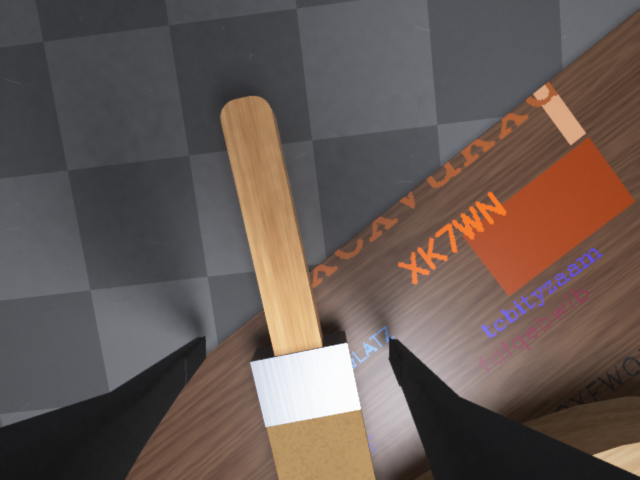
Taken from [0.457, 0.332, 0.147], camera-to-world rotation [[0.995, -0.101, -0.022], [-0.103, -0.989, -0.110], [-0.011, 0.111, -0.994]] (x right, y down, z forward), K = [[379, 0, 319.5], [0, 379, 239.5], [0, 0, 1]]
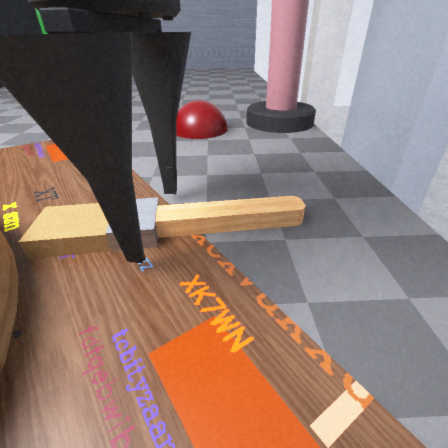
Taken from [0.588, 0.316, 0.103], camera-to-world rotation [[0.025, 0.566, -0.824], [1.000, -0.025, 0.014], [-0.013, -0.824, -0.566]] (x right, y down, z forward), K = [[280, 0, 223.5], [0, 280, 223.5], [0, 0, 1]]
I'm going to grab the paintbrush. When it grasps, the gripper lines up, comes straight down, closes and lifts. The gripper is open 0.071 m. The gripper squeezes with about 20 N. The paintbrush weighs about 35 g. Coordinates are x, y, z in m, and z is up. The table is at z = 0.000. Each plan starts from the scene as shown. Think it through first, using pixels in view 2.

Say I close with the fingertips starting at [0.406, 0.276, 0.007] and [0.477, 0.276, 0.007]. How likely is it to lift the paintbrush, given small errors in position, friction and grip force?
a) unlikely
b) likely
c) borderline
Open fingertips: [165, 192] and [144, 257]
Their height above the table: 0.007 m
Way in: clear.
The fingers overlap it by 0.006 m from their tips.
Width at the pads: 0.036 m
Once gripped, the pads press on it head-on.
Weight: about 35 g
Center of mass: [156, 221], 0.001 m horizontally from the middle of where it's gripped
The pads can hold that.
Answer: b

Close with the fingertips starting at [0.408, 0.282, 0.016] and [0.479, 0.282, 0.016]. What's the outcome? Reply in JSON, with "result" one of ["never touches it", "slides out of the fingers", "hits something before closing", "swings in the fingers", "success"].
Open fingertips: [171, 182] and [152, 246]
Their height above the table: 0.016 m
Way in: clear.
Between the pads: nothing. They close 0.003 m short of it.
Answer: {"result": "never touches it"}
